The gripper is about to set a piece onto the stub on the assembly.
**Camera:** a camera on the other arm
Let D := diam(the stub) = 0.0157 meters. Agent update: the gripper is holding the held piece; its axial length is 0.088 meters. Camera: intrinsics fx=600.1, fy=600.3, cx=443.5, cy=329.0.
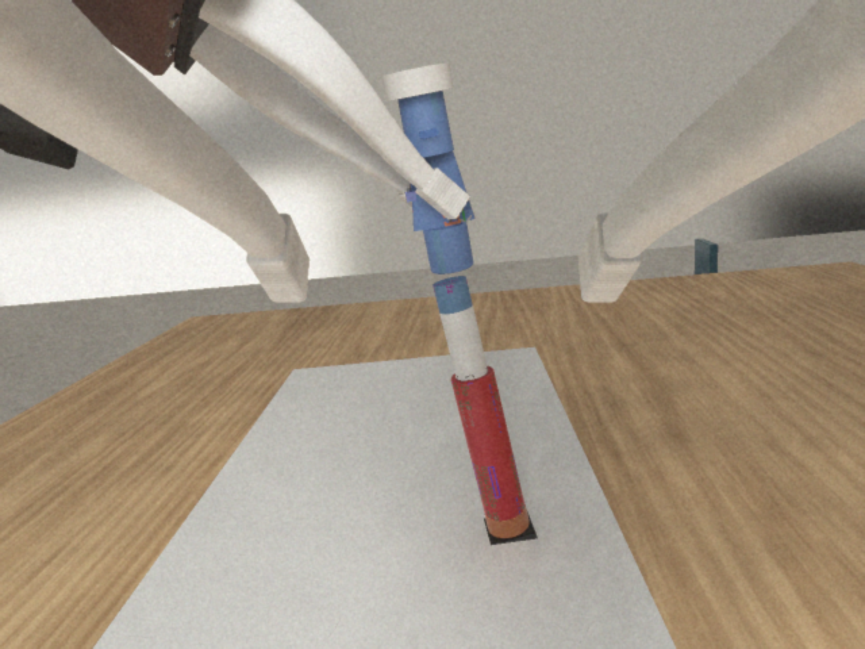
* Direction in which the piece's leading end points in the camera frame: [0.18, 0.91, 0.36]
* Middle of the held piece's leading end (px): [452, 267]
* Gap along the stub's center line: 3.5 mm
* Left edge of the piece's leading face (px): [431, 271]
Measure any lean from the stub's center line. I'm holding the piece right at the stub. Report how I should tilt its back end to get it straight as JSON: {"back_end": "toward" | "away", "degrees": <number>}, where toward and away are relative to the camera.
{"back_end": "away", "degrees": 5}
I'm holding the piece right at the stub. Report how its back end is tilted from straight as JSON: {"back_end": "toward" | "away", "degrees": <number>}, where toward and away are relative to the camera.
{"back_end": "toward", "degrees": 5}
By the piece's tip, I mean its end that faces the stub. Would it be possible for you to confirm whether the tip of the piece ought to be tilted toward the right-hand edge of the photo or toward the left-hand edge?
It ought to be tilted toward the right-hand edge.
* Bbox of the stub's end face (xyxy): [432, 275, 466, 286]
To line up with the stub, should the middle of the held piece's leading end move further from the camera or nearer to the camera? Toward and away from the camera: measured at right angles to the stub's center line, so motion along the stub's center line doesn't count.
Nearer
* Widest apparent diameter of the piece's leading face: 44 px
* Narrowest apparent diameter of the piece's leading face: 12 px
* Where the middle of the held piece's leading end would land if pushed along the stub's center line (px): [454, 274]
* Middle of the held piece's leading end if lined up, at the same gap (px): [447, 273]
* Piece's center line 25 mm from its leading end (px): [442, 215]
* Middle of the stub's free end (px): [449, 281]
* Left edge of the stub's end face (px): [432, 285]
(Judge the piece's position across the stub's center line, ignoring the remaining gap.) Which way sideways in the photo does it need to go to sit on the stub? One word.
left
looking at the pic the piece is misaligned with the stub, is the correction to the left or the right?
to the left
